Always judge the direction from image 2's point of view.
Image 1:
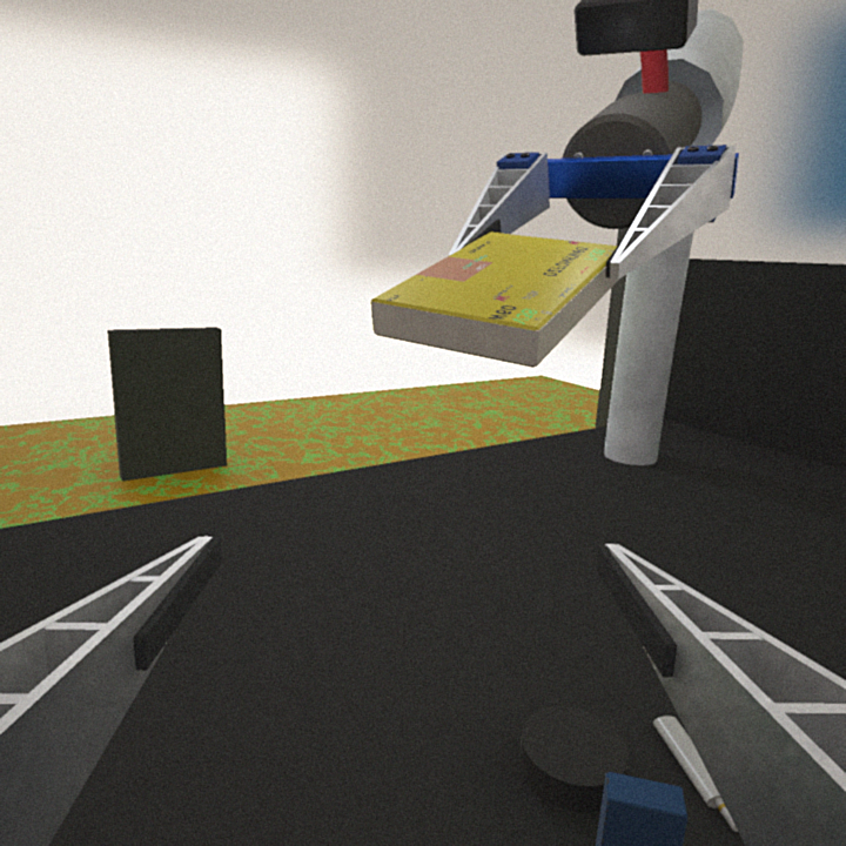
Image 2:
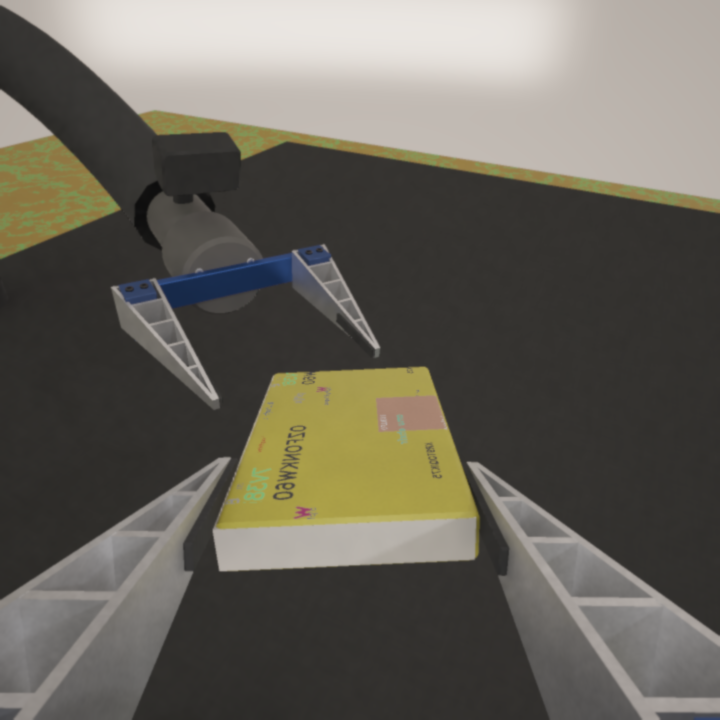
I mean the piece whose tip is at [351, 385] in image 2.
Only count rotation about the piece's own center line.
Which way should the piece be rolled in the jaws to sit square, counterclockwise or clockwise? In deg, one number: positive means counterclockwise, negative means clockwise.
-4.2

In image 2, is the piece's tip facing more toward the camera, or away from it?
away
